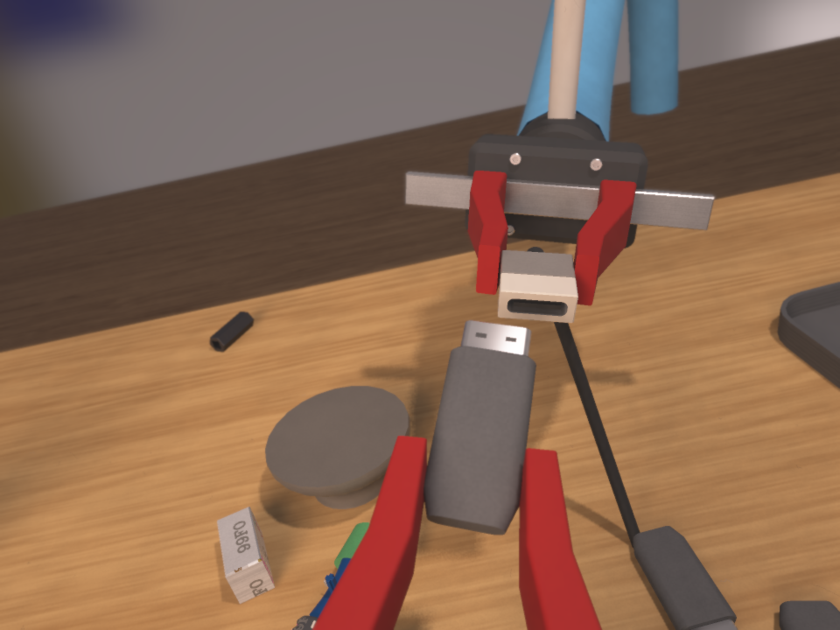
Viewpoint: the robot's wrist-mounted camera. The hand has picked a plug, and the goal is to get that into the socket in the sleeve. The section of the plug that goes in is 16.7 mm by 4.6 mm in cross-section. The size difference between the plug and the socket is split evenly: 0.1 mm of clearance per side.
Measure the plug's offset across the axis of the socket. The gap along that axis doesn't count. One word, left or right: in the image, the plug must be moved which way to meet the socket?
right
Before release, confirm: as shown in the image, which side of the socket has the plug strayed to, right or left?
Left
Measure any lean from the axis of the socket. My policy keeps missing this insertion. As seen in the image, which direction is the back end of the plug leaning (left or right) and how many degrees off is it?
Left, 7 degrees
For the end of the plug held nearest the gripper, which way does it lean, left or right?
left
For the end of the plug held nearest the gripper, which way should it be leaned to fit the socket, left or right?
right
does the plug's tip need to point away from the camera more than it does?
yes
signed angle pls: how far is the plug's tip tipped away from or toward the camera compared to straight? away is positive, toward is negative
-21°
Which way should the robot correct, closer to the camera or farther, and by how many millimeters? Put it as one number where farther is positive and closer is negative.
+9.0 mm
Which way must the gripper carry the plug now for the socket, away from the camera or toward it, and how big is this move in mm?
Away from the camera, 9.0 mm.
